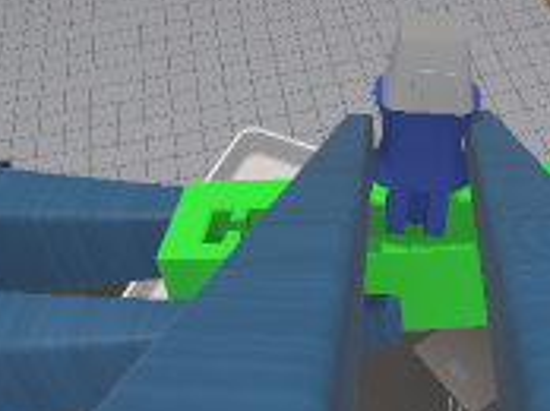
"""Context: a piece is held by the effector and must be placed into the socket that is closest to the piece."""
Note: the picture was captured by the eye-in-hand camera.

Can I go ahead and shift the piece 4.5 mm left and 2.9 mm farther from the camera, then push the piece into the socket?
Not yet. Swing the piece's rear end 9° left and 3° farther from the camera, pivoting on its tip. Then make that move, and push it straight in.
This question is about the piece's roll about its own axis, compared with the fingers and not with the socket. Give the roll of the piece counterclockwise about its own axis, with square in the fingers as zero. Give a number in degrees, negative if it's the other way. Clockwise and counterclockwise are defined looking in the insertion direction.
0
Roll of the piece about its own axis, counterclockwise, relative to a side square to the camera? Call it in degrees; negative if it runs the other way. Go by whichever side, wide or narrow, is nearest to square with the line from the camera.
4
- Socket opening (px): [392, 216]
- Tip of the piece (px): [414, 218]
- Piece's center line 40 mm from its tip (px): [432, 43]
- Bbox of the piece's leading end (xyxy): [386, 200, 442, 236]
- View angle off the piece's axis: 52°
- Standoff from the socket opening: 1.2 mm
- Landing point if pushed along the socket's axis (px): [414, 222]
